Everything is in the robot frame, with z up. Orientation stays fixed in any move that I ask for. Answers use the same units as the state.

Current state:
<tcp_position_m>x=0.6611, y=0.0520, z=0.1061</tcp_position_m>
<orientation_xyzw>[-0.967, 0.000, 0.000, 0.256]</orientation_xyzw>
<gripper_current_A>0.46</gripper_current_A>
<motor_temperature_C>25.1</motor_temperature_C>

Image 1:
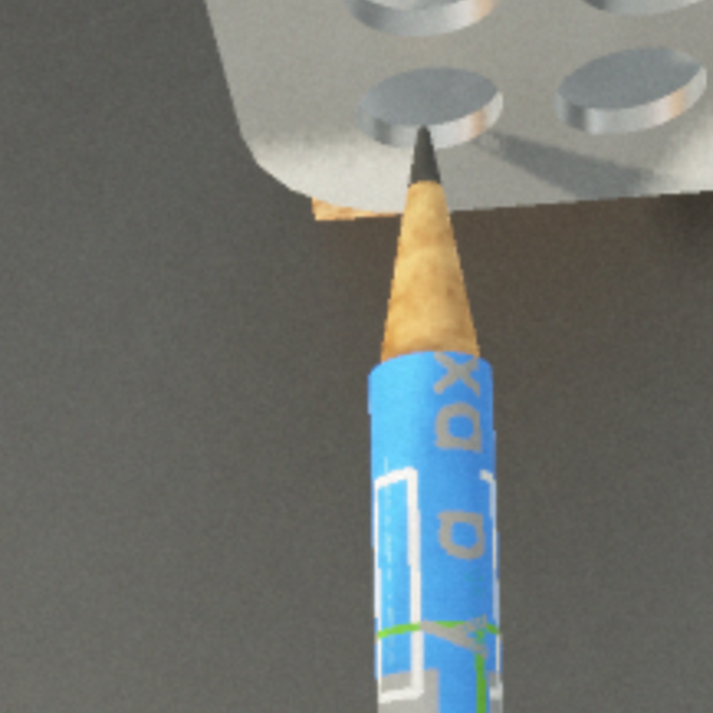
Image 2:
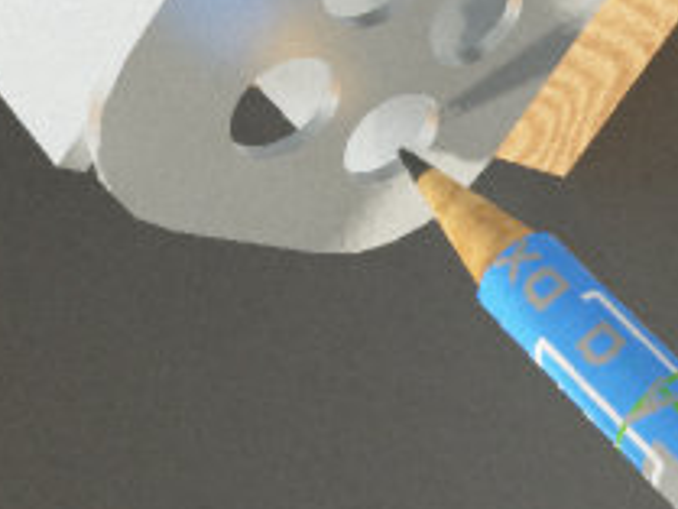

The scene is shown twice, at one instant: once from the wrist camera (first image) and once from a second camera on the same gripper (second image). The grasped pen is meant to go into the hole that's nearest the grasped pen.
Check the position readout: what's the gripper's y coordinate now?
0.0520
